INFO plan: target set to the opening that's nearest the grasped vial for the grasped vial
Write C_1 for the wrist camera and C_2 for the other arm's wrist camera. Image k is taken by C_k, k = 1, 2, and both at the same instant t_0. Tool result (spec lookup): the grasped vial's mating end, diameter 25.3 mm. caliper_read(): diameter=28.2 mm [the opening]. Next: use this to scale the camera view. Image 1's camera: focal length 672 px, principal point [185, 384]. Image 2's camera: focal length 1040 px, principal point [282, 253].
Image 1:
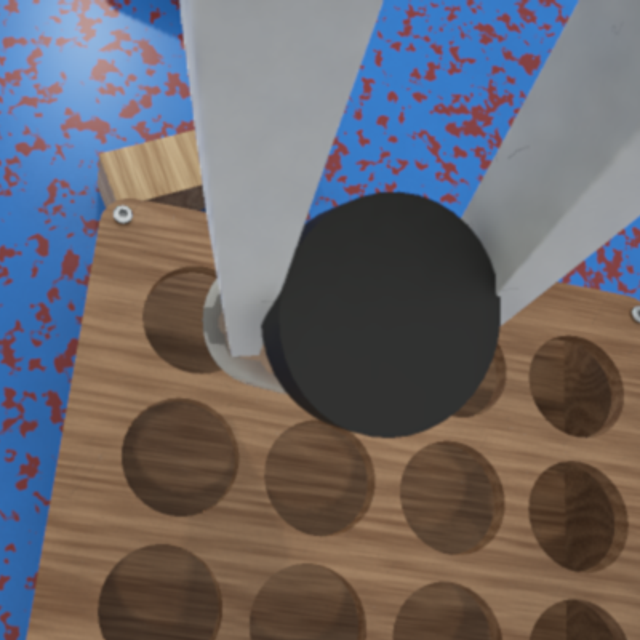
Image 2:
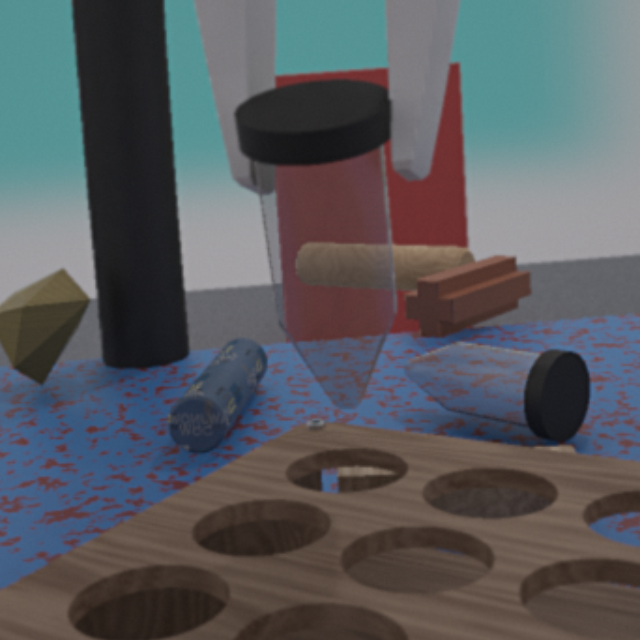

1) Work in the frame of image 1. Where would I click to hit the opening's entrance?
[198, 319]
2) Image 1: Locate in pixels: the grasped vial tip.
[231, 322]
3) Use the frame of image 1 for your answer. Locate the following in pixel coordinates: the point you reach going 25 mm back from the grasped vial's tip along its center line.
[271, 320]
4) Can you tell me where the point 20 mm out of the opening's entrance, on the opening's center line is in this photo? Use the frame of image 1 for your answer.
[214, 290]
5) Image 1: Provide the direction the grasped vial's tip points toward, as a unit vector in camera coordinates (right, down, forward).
[-0.23, -0.08, 0.97]
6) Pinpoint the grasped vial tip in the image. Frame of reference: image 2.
[347, 401]
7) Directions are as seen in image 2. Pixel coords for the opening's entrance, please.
[346, 469]
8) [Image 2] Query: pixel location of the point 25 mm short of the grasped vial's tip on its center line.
[335, 301]
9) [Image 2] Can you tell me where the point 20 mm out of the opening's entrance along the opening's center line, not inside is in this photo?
[341, 384]
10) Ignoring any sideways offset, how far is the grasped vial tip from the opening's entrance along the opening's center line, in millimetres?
18 mm
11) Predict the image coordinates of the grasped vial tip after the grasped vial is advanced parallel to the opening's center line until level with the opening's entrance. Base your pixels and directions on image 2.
[352, 481]
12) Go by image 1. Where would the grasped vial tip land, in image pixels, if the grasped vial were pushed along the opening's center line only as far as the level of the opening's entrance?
[215, 345]
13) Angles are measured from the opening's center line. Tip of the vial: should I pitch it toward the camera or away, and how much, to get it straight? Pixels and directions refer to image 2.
Toward, 18°
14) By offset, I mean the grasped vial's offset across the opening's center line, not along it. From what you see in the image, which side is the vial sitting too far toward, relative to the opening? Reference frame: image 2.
The right
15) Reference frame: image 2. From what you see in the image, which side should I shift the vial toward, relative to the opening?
The left
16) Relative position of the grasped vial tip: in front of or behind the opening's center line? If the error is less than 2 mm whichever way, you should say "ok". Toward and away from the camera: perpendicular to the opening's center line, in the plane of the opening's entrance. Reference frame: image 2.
In front
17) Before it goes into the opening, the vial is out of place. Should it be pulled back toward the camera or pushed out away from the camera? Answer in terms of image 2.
Pushed out
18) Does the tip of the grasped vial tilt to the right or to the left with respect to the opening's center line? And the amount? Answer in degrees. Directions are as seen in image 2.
3 deg right
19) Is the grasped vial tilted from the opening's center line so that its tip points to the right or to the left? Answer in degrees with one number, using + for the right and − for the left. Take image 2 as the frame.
+3
